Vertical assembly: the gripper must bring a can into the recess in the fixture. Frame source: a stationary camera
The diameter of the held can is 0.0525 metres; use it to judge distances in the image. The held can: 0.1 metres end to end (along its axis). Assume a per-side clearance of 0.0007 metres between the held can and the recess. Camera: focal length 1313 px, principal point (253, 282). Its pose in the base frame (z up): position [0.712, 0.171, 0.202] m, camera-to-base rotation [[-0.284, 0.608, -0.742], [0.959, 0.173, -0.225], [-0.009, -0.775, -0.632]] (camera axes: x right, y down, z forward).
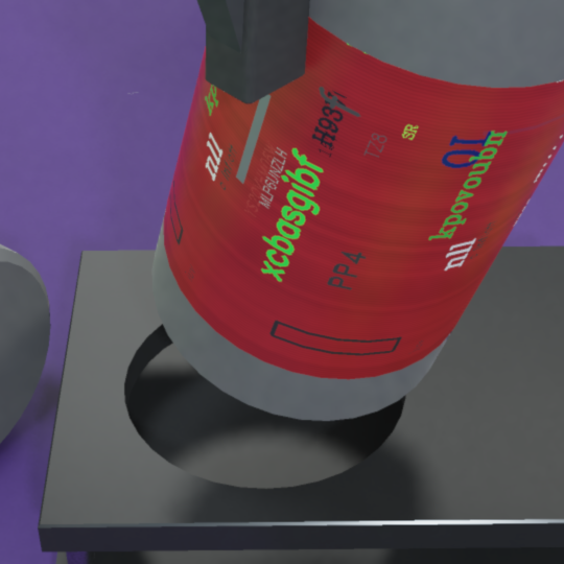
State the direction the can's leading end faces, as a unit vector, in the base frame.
[-0.17, -0.27, -0.95]
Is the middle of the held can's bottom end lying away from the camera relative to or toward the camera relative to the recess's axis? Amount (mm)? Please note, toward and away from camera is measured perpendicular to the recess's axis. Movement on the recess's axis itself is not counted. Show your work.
Leading end at (297, 296), recess at (264, 382)
Gap along the axis ≈ 25.5 mm
Pushed straight in, it lands at (296, 400)
Its miss has a component of 17.7 px toward the camera
Scale that way ≈ 3.66 px/mm
Offset = 17.7 / 3.66 = 4.8 mm
=> Toward, 4.8 mm
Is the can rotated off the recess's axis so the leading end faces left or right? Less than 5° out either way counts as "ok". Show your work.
Leading end at (297, 296)
50 mm back along its center line: (377, 100)
If it were straight, that would be at (301, 44)
The difference has a component of 73.6 px right
At about 6.7 px/mm, that's 73.6 / 6.7 = 11.0 mm
Its top leans asin(11.0 / 50) = 13° that way, so its leading end points left
=> Left
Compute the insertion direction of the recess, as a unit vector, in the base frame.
[0.00, 0.00, -1.00]
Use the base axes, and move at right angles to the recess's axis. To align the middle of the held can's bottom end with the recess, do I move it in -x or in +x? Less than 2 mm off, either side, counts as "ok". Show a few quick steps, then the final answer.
Move right ≈ -6.0 mm, along [-0.26, 0.96, 0.00]
Move away from the camera ≈ 4.8 mm, along [-0.96, -0.26, 0.00]
x: -6.0 × -0.26 + 4.8 × -0.96 = -3.0 mm
=> -x
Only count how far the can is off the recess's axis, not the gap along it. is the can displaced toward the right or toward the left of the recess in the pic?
toward the right
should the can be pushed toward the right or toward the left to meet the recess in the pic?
toward the left
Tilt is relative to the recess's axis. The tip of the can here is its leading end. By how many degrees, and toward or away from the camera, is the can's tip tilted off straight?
14 degrees, away from the camera.
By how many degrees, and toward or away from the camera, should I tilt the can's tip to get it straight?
14 degrees, toward the camera.
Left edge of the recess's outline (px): (124, 381)
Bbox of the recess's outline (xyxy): [124, 293, 405, 487]
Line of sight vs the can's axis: 38°
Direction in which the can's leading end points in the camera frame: [-0.21, 0.58, 0.79]
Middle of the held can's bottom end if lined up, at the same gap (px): (264, 279)
